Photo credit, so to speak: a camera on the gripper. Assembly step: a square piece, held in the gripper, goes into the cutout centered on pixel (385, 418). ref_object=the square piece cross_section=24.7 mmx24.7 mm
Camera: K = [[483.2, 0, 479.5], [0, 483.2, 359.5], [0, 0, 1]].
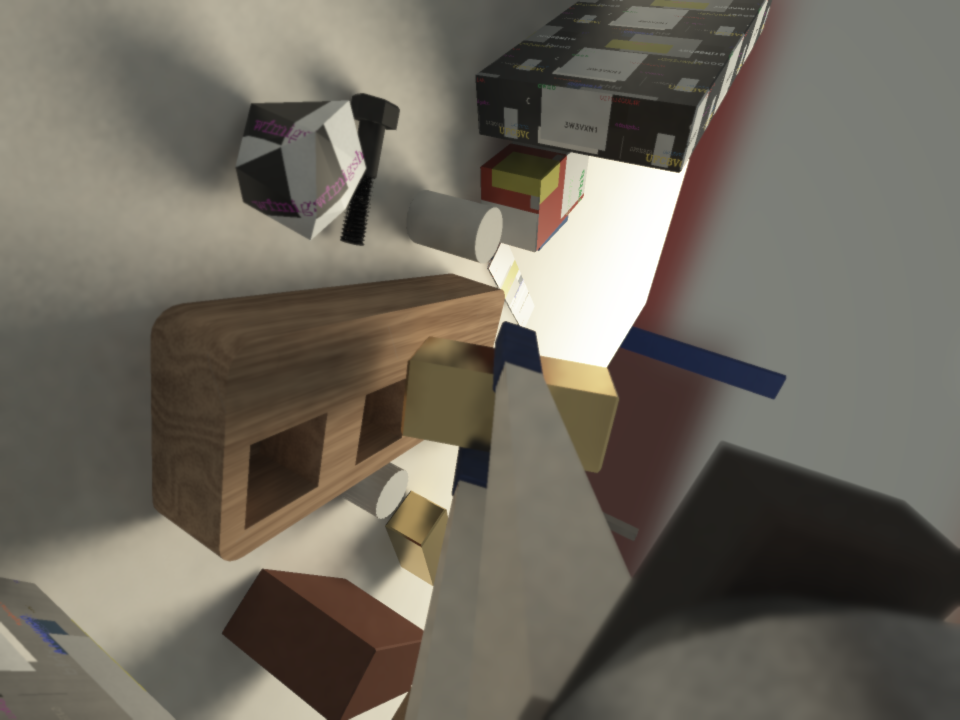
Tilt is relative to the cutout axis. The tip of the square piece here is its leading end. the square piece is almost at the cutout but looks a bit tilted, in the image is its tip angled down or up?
its tip is angled down.

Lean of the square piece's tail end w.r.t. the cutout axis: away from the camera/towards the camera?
away

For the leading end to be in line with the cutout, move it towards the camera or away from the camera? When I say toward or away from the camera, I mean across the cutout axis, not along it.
away

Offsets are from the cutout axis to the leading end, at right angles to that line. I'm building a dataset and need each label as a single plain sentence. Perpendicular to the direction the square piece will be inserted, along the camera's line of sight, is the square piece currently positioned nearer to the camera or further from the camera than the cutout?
It is positioned nearer to the camera.

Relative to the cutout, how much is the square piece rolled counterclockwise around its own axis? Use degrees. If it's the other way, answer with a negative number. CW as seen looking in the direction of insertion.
1

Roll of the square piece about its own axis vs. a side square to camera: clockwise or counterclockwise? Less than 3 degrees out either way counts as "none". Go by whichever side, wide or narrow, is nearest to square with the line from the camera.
counterclockwise

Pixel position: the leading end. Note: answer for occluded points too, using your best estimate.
(413, 382)

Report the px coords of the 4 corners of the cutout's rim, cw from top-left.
(365, 394), (413, 374), (401, 437), (354, 465)

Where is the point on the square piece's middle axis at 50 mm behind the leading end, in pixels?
(570, 411)

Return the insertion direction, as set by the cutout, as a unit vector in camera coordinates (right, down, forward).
[-0.87, -0.34, 0.37]

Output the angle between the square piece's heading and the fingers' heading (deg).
85 degrees

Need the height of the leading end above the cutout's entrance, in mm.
12.5 mm

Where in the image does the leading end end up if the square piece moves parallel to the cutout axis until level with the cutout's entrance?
(382, 369)

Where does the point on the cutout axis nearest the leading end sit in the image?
(414, 432)
